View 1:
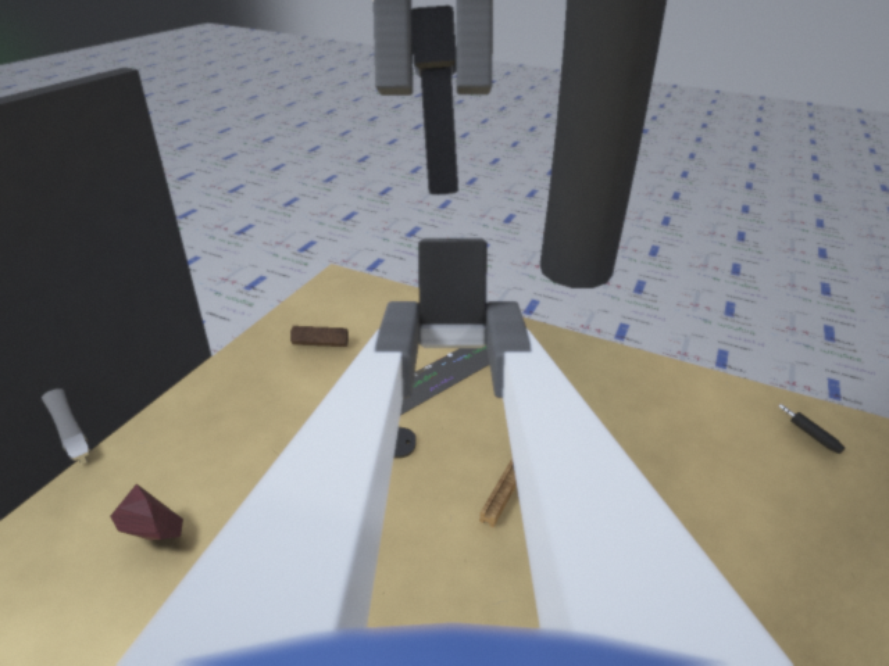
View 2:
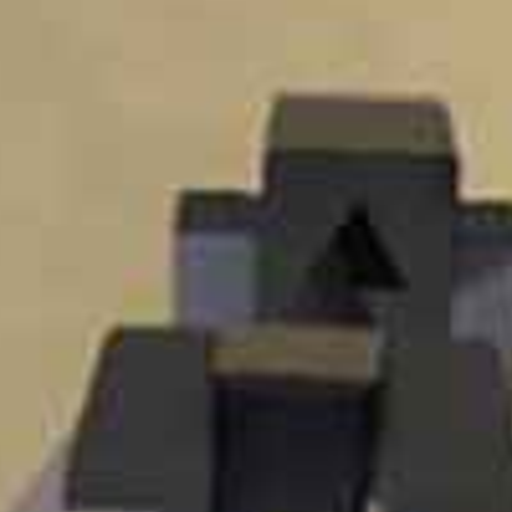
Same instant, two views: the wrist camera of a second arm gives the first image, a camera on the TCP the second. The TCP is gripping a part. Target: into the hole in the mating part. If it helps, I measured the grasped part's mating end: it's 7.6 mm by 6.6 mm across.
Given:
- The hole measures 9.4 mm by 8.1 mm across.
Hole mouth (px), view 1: (452, 239)
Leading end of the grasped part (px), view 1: (443, 194)
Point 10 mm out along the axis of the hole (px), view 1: (452, 199)
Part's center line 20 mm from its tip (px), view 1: (438, 112)
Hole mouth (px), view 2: (357, 258)
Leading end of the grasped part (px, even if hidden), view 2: (331, 293)
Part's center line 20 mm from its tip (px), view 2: (314, 359)
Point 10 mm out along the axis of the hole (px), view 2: (358, 290)
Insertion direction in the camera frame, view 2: [0.05, -0.37, 0.93]
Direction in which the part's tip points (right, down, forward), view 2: [0.11, -0.33, 0.94]
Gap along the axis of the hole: 11.2 mm
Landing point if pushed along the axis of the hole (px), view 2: (331, 257)
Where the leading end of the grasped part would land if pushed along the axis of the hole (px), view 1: (444, 239)
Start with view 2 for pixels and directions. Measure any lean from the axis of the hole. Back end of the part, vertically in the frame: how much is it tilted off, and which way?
2°, up
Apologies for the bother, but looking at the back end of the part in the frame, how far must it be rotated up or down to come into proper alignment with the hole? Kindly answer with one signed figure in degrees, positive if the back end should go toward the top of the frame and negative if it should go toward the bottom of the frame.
-2°
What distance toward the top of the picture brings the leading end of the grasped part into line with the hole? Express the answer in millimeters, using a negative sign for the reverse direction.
0.0
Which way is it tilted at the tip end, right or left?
right
